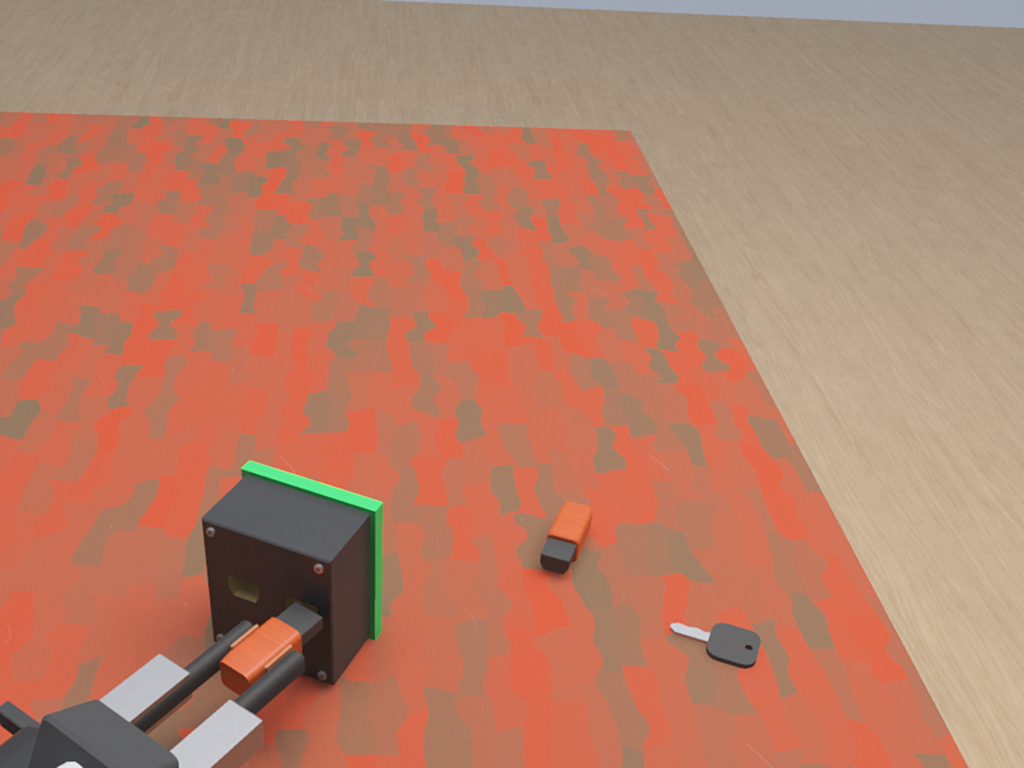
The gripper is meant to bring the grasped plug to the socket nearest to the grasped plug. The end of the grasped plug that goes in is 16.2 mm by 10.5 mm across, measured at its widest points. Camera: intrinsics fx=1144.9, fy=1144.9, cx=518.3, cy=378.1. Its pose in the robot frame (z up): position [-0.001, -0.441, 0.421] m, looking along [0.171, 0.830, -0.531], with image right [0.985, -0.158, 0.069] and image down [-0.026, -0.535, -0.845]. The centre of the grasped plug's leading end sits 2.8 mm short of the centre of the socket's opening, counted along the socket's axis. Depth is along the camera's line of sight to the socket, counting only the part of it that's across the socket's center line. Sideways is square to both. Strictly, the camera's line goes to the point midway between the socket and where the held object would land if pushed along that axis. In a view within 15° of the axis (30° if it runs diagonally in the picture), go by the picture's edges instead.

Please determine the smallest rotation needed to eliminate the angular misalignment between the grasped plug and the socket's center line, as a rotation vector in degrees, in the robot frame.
[-1, 1, 12]

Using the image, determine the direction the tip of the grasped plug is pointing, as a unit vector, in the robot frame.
[0.68, 0.74, 0.02]

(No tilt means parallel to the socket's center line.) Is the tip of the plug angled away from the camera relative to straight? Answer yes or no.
no

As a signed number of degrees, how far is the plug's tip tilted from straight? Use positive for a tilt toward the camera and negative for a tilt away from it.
+7°

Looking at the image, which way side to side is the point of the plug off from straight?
Right

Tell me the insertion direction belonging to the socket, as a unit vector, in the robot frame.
[0.51, 0.86, 0.00]

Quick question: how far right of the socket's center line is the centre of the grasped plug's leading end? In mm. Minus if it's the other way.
+5.0

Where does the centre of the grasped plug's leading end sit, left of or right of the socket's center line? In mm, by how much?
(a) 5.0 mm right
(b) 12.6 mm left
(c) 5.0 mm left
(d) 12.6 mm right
a

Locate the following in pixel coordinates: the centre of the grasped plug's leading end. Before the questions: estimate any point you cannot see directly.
x=309, y=617

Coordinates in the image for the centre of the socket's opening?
x=301, y=610

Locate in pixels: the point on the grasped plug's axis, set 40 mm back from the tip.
x=246, y=671

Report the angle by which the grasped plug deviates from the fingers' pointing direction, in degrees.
0°

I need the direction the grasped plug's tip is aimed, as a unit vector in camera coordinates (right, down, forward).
[0.55, -0.43, 0.72]

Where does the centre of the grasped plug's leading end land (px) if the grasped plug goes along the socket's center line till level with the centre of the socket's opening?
x=312, y=613
